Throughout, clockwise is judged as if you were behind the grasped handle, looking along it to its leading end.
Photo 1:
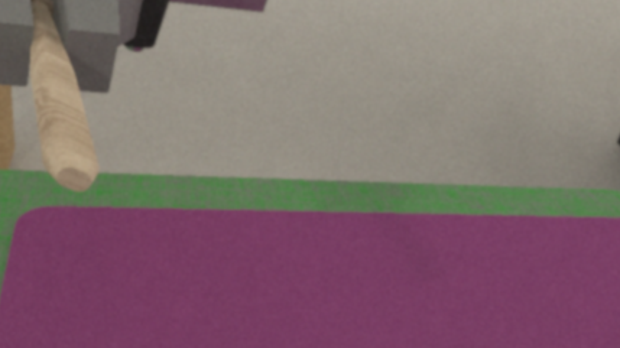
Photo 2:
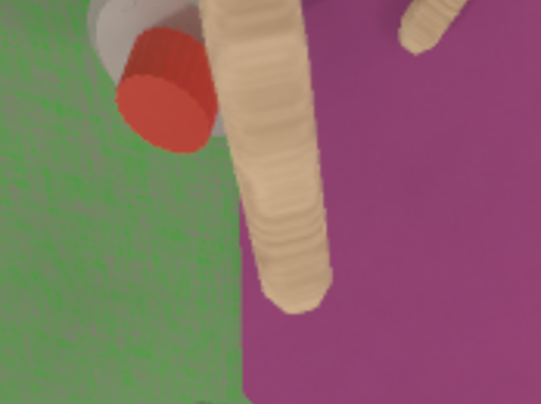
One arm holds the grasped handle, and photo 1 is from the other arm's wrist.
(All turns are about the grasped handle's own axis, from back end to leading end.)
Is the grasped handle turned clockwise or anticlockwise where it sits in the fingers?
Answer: anticlockwise

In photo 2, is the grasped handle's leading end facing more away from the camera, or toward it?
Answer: away

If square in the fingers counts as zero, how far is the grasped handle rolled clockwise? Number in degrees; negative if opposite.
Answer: -22.0
